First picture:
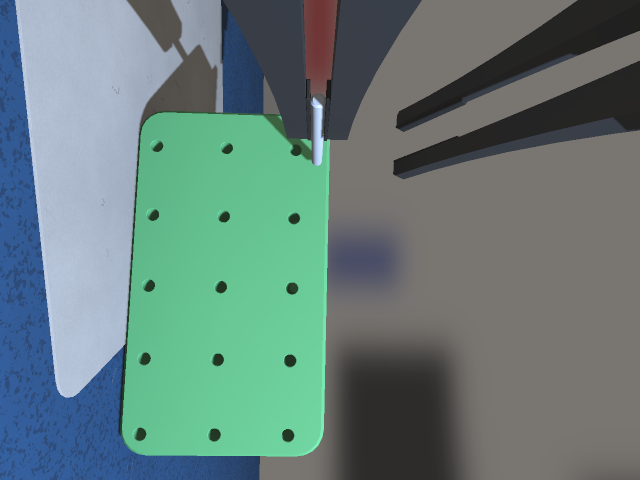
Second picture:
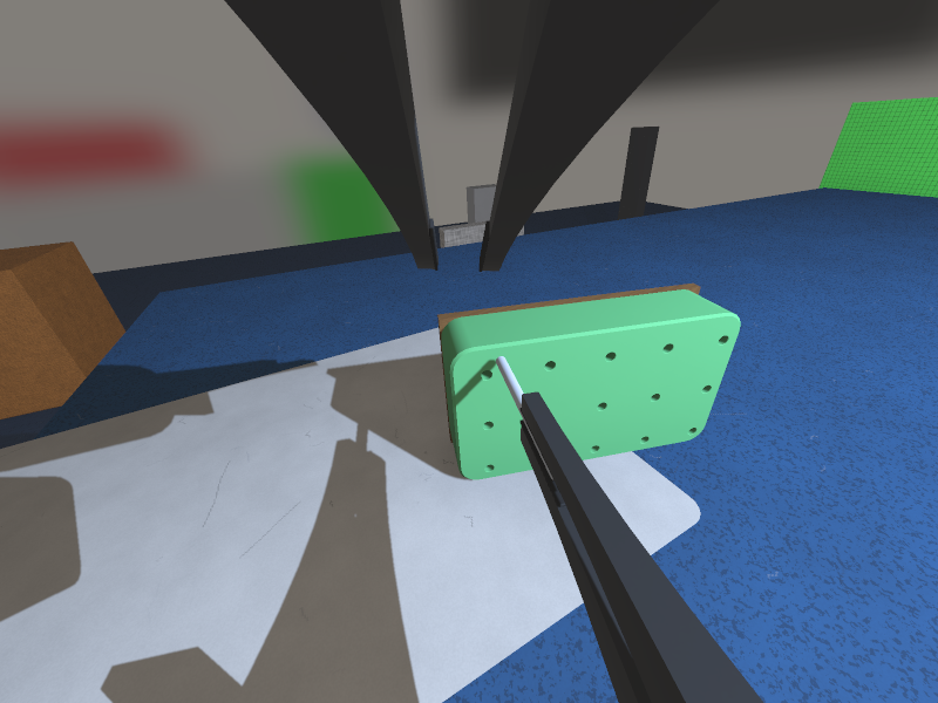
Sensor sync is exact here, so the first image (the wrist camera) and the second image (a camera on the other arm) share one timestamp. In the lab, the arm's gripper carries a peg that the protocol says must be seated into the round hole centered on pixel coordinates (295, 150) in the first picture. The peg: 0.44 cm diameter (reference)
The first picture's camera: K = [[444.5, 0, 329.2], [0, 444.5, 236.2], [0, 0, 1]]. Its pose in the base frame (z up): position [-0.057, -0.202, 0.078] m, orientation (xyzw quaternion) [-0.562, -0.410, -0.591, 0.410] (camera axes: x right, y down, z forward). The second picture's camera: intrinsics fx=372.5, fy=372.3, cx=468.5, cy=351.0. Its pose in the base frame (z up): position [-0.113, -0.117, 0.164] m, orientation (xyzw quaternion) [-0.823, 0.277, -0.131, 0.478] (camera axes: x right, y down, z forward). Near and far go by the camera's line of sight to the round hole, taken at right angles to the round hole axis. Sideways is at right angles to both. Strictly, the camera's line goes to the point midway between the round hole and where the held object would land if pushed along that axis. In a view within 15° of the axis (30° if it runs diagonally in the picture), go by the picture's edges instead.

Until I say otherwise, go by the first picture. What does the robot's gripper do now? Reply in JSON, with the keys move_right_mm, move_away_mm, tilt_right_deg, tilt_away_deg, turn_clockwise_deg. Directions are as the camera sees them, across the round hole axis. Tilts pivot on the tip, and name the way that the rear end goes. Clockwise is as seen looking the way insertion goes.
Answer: {"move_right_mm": -8.8, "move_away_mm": 6.3, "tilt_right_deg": 0, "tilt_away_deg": 0, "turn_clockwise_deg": 0}
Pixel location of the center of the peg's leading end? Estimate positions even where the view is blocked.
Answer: [316, 161]
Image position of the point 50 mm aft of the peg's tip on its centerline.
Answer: [317, 118]
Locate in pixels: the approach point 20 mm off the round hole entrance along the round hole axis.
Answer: [293, 135]
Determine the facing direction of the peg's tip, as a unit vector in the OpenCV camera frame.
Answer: [-0.04, 0.10, 0.99]
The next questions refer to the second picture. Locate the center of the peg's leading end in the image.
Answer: [500, 359]
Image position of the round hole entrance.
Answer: [486, 375]
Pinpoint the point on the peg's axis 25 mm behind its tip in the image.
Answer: [517, 393]
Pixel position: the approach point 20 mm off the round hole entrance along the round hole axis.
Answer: [497, 402]
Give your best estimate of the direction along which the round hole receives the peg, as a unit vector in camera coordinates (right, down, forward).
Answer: [-0.19, -0.49, 0.85]
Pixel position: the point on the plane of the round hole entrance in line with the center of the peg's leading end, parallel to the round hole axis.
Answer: [498, 356]
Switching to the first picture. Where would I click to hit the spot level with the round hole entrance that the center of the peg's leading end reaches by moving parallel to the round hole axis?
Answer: [316, 162]
